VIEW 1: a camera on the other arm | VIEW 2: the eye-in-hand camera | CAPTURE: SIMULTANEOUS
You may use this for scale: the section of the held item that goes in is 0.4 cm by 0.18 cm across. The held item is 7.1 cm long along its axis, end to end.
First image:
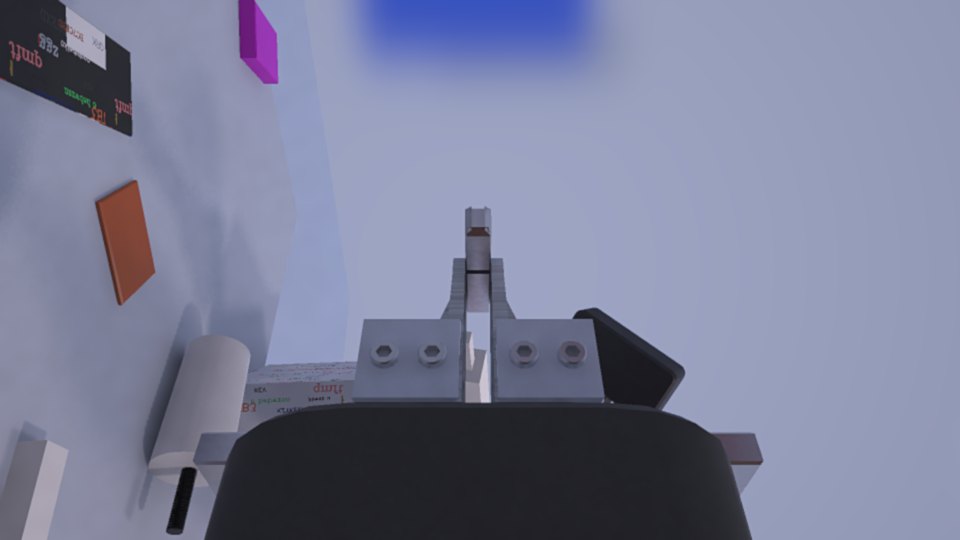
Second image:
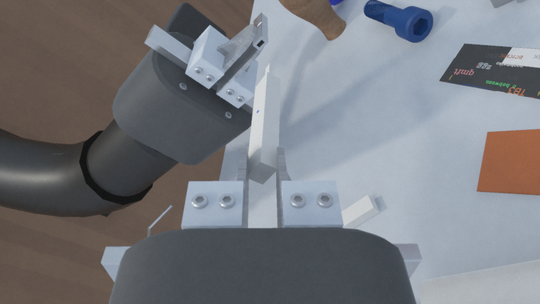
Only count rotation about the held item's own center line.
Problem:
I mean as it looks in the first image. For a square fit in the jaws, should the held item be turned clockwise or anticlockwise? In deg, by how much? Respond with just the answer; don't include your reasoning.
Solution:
clockwise, 31°

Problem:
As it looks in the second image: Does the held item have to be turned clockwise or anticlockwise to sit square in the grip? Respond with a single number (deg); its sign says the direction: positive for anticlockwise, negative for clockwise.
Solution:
31
